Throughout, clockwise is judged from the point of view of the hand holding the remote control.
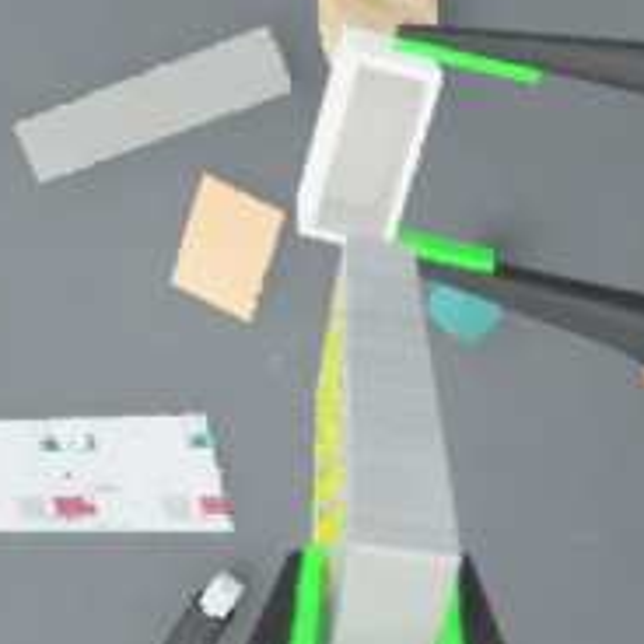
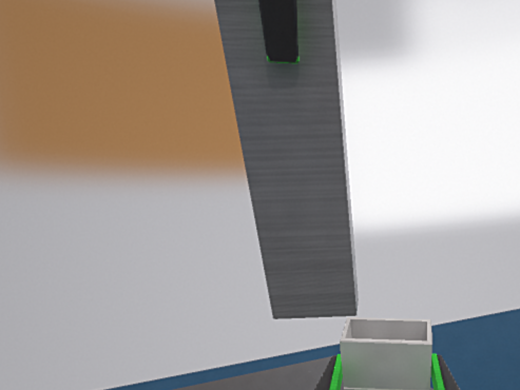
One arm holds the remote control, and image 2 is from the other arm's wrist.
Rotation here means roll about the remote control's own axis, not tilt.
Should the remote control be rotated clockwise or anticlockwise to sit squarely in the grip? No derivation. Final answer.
Anticlockwise
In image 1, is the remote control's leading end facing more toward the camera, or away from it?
Away
